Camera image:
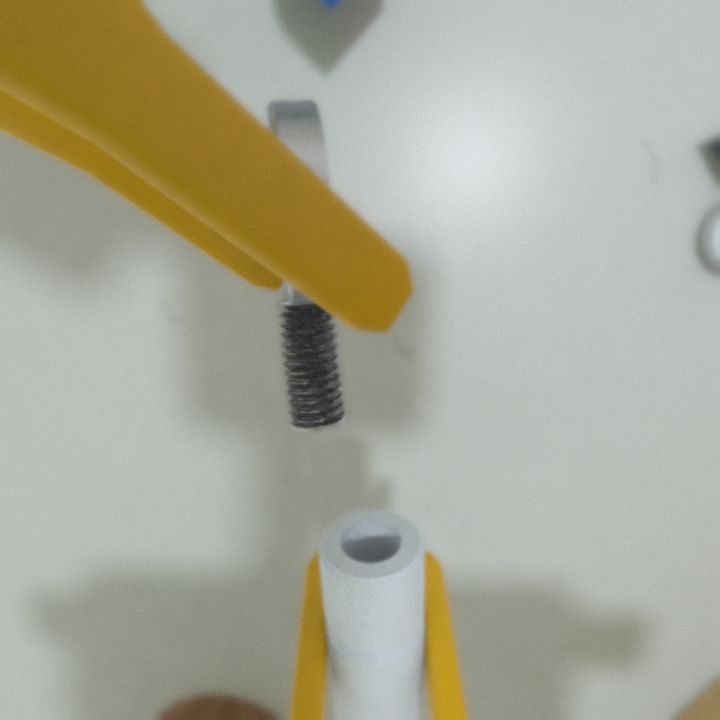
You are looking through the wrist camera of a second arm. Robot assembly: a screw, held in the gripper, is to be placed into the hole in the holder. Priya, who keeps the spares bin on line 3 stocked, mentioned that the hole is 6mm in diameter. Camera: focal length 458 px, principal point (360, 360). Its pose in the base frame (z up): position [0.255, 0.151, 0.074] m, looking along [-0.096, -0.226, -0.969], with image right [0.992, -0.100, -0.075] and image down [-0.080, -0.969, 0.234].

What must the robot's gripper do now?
Tilt the screw's back end 10 degrees to the near side, pivoting on its tip. Shift the screw 4.1 mm right and 1.4 mm to the far side. Then push it straight in.
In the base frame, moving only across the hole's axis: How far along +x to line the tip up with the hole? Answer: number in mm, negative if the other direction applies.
3.9
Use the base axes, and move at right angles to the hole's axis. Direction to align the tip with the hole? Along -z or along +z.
-z
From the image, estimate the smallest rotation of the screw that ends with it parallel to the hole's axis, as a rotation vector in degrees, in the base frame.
[10, 0, -3]
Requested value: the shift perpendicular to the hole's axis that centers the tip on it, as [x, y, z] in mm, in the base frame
[3.9, 0.0, -1.9]
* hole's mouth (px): (371, 540)
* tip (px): (317, 423)
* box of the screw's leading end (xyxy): [289, 414, 346, 432]
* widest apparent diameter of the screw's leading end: 57 px
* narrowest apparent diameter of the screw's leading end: 17 px
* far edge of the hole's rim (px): (368, 520)
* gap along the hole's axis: 13.9 mm
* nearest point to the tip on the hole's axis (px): (364, 412)
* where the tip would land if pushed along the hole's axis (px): (329, 553)
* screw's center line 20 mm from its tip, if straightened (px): (295, 168)
